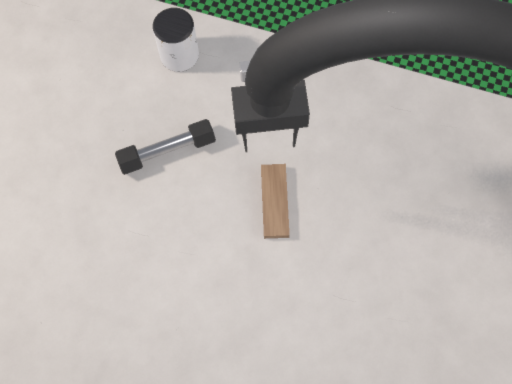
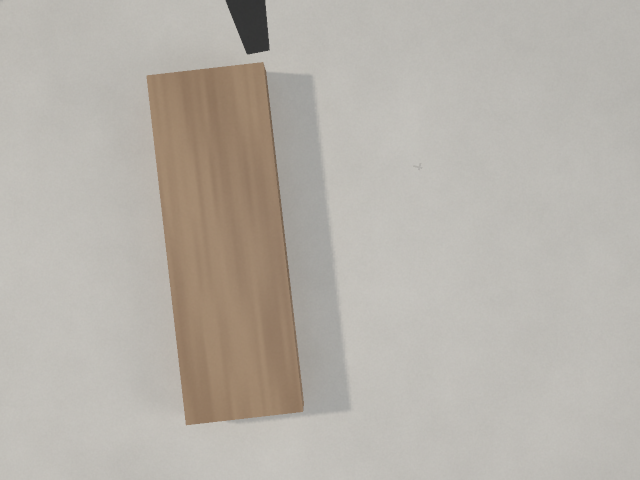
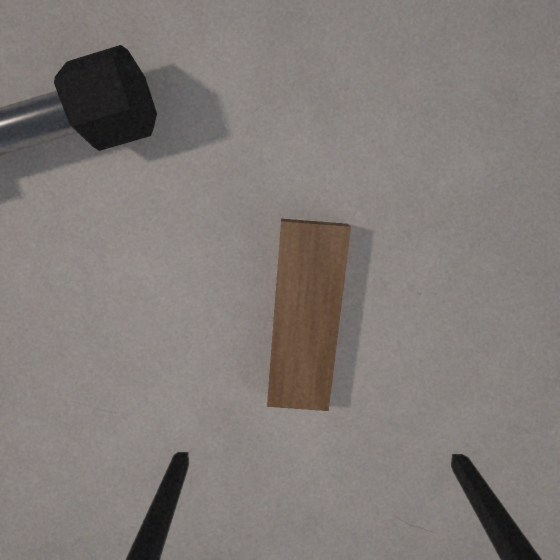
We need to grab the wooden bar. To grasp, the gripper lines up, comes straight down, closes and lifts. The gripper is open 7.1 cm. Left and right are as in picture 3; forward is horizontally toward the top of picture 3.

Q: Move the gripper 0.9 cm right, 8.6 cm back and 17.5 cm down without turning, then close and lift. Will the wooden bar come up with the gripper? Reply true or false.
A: true

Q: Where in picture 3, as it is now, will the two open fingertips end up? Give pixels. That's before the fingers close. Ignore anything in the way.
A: [260, 395] and [356, 396]

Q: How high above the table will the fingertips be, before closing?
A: 0.7 cm
